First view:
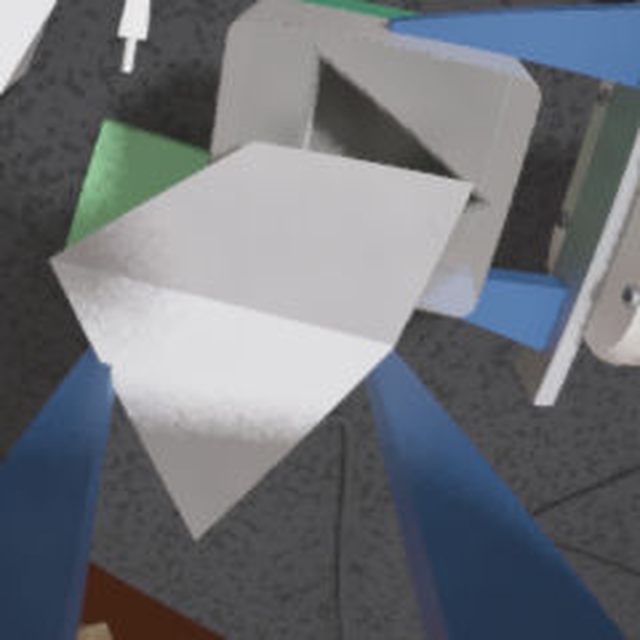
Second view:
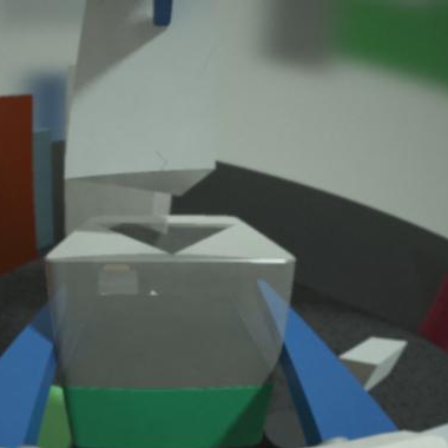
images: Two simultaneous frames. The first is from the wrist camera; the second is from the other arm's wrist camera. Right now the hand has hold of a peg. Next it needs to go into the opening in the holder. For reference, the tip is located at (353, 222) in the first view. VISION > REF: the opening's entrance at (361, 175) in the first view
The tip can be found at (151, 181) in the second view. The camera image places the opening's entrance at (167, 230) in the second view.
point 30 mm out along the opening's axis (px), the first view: (354, 243)
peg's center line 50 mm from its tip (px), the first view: (240, 349)
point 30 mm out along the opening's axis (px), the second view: (167, 118)
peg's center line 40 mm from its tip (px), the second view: (157, 52)
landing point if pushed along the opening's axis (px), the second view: (151, 230)
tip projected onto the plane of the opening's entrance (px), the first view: (356, 195)

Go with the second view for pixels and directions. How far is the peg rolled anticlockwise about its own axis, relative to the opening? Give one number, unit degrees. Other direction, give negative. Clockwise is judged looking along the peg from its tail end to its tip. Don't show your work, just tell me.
36

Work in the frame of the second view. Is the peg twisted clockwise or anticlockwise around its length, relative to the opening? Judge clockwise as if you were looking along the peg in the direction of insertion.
anticlockwise

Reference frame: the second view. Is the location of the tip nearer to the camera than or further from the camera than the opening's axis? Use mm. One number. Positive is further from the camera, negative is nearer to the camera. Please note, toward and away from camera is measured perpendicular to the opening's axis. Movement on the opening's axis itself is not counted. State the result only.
0.0

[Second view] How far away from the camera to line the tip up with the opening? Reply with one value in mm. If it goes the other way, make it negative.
0.0

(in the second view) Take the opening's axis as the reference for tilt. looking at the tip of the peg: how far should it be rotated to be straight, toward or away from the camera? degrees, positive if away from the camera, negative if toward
+14°

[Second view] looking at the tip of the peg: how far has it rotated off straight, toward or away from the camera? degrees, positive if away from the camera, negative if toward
-14°

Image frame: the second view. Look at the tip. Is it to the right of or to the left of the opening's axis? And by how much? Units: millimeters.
left, 4.2 mm

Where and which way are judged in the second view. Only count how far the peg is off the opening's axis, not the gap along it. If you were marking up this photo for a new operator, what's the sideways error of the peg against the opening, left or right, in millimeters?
Left, 4.2 mm

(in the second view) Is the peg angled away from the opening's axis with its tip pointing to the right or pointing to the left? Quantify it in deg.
left, 2°

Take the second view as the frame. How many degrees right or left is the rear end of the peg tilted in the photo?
2° right.

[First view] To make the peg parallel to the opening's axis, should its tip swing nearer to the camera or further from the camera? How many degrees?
nearer, 4°

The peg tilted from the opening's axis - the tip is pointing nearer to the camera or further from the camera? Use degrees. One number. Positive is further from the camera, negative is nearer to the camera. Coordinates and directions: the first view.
4

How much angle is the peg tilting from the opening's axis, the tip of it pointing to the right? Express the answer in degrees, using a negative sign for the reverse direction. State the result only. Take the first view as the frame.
14

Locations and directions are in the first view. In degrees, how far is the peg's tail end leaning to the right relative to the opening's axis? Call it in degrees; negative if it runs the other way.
-14

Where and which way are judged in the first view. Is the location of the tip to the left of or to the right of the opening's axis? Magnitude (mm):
left, 0.6 mm
